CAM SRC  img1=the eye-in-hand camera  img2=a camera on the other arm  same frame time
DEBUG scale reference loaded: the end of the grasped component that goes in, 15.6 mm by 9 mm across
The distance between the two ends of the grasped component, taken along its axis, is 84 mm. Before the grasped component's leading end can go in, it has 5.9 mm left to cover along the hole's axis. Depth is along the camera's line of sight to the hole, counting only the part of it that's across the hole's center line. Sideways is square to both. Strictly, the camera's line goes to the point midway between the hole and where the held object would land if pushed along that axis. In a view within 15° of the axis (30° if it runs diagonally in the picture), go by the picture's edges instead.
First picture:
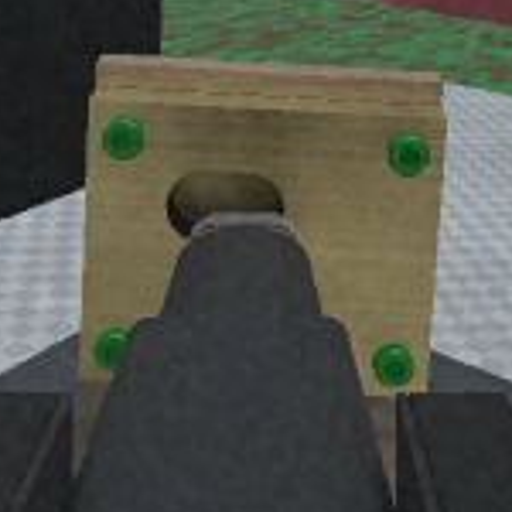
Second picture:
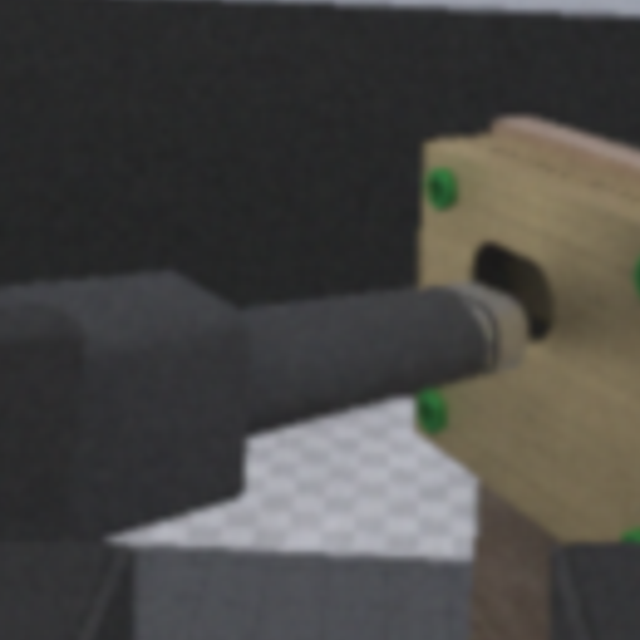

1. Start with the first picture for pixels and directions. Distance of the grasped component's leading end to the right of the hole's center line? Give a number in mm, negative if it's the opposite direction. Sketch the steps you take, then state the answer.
Tip at (244, 241), hole at (225, 208)
Gap along the axis ≈ 5.9 mm
Pushed straight in, it lands at (245, 224)
Its miss has a component of 22.1 px to the right
Scale that way ≈ 6.67 px/mm
Offset = 22.1 / 6.67 = 3.3 mm
=> 3.3

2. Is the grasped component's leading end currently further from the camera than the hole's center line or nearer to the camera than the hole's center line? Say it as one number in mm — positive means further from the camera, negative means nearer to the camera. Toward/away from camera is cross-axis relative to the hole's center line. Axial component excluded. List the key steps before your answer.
The first picture: tip at (244, 241), hole at (225, 208)
The second picture: tip at (490, 323), hole at (510, 290)
Let g be the gap along the axis, d the offset away from the first picture's camera, and s the offset to the right in the first picture
s ≈ 3.3 mm
In the first picture it looks 4.2 mm out along the axis: 0.39 g + 0.92 d - 0.03 s = 4.2
In the second picture it looks 3.5 mm out along the axis: 0.79 g + 0.29 d - 0.54 s = 3.5
Solving: g = 5.9 mm, d = 2.2 mm
=> 2.2

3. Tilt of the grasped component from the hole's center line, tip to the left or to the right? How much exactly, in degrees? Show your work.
Tip at (244, 241)
50 mm back along its center line: (235, 471)
If it were straight, that would be at (223, 489)
The difference has a component of 10.5 px to the right
At about 11.27 px/mm, that's 10.5 / 11.27 = 0.9 mm
Its rear end leans asin(0.9 / 50) = 1° that way, so its tip points to the left
=> 1° left

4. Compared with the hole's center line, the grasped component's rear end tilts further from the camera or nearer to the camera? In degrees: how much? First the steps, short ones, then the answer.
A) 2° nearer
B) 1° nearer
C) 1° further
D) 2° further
Tip at (244, 241)
50 mm back along its center line: (235, 471)
If it were straight, that would be at (223, 489)
The difference has a component of 18.8 px nearer to the camera
At about 10.53 px/mm, that's 18.8 / 10.53 = 1.8 mm
Its rear end leans asin(1.8 / 50) = 2° that way, so its tip points further from the camera
=> A

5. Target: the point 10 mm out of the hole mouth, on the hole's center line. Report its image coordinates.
(221, 237)

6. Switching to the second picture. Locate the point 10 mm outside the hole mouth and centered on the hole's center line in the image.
(450, 303)

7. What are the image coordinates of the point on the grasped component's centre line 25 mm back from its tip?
(325, 355)

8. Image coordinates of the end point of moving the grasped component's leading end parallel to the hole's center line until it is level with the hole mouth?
(525, 316)

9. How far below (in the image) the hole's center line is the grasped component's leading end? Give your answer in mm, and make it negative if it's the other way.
3.5

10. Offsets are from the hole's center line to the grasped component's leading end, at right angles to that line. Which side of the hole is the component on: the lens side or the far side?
the lens side
